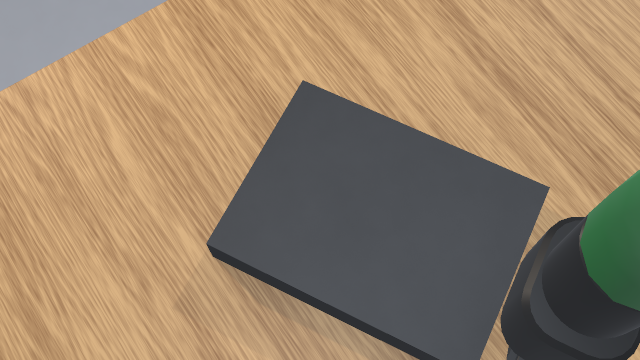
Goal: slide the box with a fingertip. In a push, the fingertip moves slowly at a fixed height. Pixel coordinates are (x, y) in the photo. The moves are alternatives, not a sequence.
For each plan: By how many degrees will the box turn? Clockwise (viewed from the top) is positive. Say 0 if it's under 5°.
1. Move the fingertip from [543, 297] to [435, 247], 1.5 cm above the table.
0
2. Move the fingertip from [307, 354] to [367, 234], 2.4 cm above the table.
0
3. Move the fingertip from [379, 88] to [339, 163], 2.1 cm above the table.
-17
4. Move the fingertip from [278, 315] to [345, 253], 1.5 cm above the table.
0
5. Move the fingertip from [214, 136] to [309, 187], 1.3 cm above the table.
0
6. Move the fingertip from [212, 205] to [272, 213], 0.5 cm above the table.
0
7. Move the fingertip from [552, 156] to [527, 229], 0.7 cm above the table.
14
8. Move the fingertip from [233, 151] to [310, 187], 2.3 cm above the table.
0
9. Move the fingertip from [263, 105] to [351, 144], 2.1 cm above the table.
11
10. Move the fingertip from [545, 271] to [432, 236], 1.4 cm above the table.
0
